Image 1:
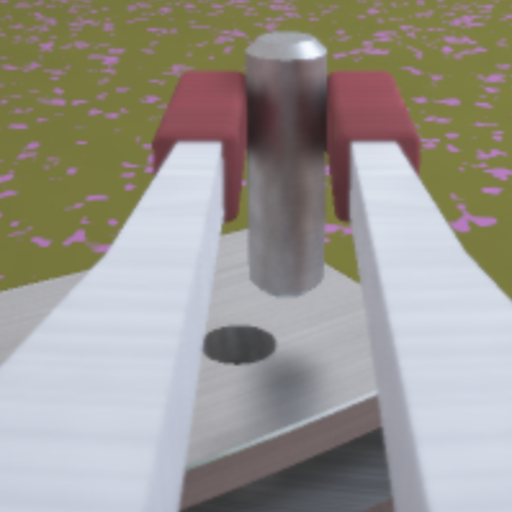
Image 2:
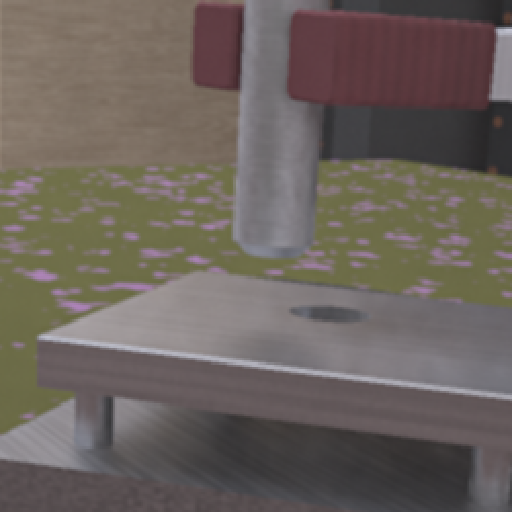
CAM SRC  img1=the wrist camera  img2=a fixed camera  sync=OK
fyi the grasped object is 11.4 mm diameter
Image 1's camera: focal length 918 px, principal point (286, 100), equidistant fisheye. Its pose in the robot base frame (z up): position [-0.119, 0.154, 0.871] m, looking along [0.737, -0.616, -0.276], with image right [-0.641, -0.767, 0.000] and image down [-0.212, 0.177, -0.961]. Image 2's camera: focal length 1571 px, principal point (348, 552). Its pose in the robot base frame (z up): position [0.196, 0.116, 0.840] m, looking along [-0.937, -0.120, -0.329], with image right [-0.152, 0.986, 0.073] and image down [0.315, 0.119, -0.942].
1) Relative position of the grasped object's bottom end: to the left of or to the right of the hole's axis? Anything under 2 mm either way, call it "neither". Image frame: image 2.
left
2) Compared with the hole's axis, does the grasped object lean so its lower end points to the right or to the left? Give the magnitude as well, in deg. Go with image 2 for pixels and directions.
0°
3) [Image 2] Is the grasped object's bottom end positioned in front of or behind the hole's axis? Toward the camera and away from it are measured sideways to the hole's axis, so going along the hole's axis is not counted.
behind
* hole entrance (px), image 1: (238, 344)
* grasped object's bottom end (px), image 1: (286, 285)
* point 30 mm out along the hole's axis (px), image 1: (233, 158)
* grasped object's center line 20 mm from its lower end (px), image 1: (286, 163)
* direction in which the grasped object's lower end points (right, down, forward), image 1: [0.00, 0.96, 0.28]
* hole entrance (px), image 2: (329, 313)
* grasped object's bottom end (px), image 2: (273, 253)
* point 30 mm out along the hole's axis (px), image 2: (345, 93)
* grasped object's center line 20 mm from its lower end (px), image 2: (281, 106)
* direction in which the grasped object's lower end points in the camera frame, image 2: [-0.07, 0.94, 0.33]
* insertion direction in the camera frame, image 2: [-0.07, 0.94, 0.33]
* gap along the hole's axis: 0.75 cm
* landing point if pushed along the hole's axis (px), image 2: (269, 306)
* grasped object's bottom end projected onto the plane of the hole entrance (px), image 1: (286, 328)
